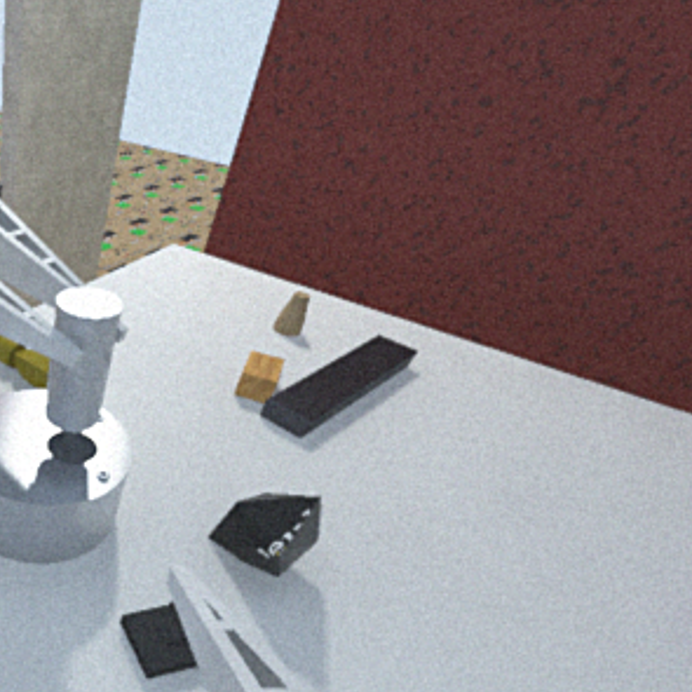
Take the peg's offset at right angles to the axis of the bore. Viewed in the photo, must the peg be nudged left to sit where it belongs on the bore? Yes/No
No
